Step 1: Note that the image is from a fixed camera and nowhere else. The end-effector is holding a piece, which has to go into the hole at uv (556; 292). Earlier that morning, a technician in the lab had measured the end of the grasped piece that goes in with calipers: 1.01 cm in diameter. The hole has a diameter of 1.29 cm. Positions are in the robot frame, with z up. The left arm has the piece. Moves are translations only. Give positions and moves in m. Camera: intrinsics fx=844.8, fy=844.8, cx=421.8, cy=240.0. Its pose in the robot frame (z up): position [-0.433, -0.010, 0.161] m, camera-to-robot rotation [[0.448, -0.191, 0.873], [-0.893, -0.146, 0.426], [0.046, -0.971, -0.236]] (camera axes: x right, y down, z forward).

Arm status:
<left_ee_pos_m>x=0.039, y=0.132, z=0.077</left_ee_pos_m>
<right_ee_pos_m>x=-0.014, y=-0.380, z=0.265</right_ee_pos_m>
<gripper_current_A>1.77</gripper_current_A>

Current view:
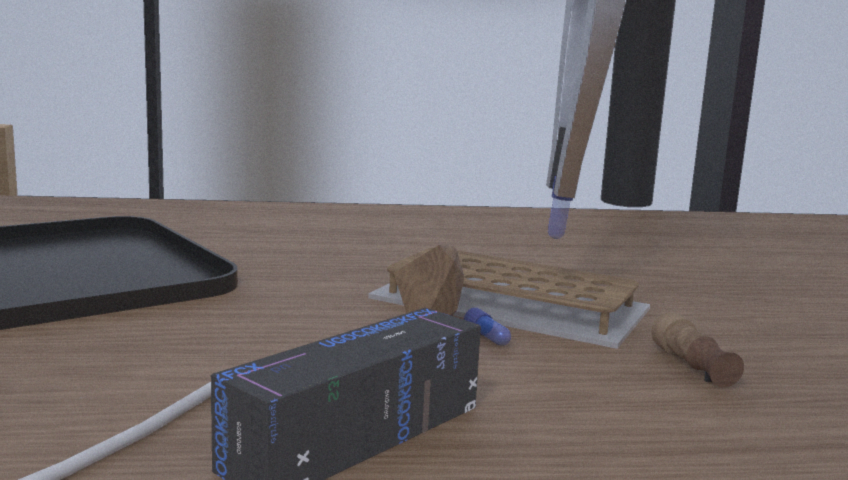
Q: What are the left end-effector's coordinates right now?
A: x=0.039, y=0.132, z=0.077
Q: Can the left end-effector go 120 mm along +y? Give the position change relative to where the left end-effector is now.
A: x=0.000, y=0.120, z=0.000
